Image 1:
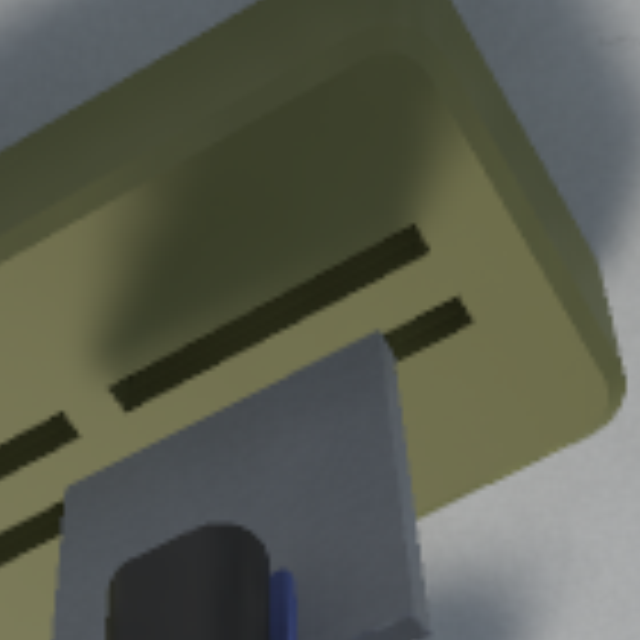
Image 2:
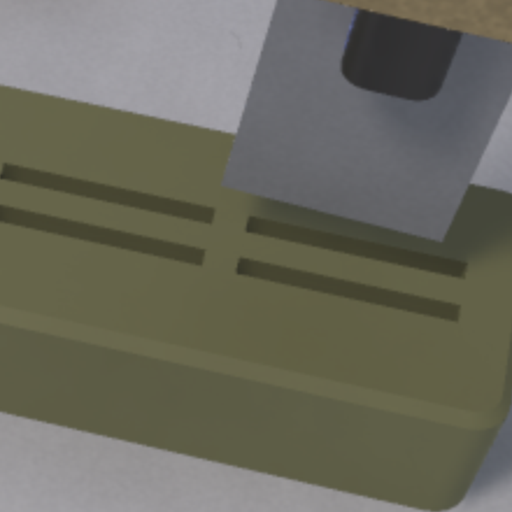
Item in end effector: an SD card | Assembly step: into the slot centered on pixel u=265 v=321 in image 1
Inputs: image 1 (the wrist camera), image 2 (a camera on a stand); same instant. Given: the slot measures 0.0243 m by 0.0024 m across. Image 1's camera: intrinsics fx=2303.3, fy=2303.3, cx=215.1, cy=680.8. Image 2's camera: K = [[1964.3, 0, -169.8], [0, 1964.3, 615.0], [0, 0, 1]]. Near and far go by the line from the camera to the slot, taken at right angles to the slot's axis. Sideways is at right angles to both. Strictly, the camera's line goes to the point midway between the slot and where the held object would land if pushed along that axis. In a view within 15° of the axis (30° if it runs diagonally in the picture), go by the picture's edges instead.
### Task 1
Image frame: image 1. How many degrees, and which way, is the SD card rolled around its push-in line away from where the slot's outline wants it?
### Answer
2° clockwise.

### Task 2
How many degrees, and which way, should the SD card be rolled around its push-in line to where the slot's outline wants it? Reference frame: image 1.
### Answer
2° counterclockwise.

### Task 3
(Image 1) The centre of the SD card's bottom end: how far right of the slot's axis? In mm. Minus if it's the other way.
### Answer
-2

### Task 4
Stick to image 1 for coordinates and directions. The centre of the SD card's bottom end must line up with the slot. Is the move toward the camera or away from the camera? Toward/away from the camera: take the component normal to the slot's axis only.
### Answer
Toward

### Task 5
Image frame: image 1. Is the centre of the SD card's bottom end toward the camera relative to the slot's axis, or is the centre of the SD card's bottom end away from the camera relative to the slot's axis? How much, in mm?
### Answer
Away, 4 mm
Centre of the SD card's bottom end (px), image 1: (226, 420)
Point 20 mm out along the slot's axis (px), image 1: (262, 474)
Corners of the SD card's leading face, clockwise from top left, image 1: (65, 485), (378, 328), (393, 352), (82, 508)
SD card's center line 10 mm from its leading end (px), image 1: (227, 501)
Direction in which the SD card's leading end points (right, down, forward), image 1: [0.00, -0.60, 0.80]
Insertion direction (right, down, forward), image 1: [0.03, -0.60, 0.80]
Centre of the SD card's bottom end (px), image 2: (331, 207)
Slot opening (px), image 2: (355, 247)
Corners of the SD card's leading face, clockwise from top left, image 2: (224, 172), (444, 228), (441, 243), (220, 187)
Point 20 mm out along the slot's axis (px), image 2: (402, 118)
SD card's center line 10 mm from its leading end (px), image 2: (356, 144)
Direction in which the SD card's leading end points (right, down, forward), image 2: [-0.03, 0.47, 0.88]
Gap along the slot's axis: 7 mm
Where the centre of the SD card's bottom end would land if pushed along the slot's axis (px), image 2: (317, 251)
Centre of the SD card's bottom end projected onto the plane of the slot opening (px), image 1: (229, 368)

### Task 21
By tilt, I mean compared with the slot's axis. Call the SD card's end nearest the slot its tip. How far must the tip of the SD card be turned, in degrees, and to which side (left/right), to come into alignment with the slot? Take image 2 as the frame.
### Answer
2 degrees, right

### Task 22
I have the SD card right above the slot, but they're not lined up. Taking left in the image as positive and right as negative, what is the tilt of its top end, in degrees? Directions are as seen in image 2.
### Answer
-2°
